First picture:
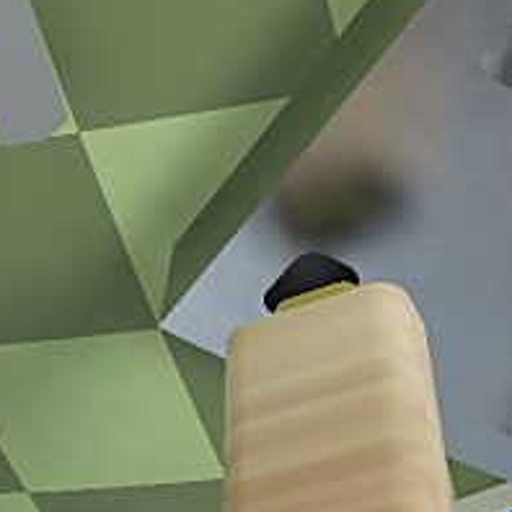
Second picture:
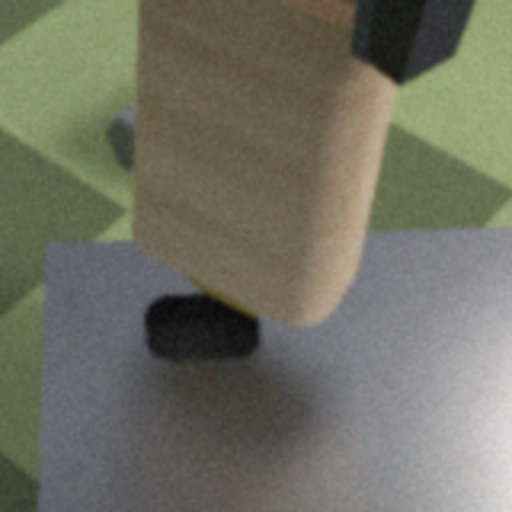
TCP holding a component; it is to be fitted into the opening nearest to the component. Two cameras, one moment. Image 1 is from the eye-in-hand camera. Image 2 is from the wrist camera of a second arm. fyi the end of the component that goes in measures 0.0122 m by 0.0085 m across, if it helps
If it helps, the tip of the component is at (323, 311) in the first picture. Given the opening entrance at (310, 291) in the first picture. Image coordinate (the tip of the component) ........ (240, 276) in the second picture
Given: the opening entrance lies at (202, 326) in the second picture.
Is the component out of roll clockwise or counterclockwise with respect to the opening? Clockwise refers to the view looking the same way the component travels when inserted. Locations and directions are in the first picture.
Clockwise
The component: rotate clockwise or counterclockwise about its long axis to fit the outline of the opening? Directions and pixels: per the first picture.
Counterclockwise
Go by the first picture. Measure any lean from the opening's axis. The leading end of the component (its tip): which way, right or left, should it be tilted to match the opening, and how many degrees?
Right, 3°
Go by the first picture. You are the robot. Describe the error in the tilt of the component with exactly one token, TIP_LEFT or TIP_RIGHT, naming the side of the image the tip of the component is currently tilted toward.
TIP_LEFT
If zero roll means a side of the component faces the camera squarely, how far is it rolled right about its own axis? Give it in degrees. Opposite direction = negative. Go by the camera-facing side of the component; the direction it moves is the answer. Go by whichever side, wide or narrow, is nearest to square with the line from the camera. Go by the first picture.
-20
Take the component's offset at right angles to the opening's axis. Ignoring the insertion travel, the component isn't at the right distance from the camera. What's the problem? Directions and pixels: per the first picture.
It's too close to the camera.
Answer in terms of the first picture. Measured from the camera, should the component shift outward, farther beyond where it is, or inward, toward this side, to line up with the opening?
Outward
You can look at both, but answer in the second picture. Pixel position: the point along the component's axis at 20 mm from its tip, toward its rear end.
(254, 159)
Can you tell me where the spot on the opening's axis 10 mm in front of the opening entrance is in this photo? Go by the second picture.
(204, 271)
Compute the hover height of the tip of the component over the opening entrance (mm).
8
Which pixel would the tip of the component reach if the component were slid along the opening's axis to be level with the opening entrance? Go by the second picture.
(237, 321)
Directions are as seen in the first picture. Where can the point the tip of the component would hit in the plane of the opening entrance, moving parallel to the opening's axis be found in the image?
(324, 271)
